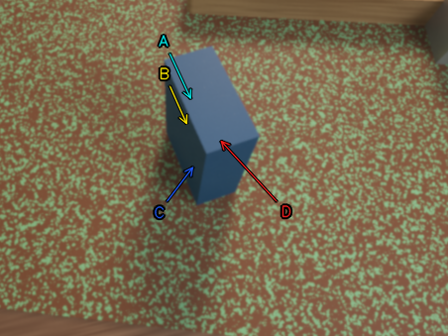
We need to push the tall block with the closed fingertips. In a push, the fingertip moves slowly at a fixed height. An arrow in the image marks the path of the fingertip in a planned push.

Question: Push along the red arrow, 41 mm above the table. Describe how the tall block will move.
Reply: It slides along with almost no turn.
